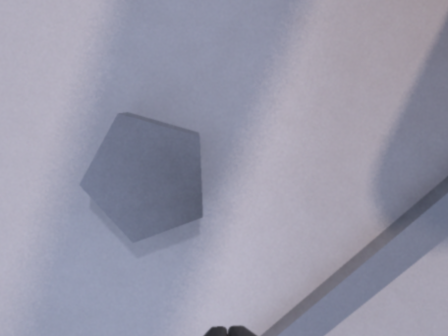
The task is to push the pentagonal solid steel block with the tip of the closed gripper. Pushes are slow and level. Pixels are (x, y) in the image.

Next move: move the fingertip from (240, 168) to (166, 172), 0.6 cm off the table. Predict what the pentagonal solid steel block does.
It slides along with almost no turn.
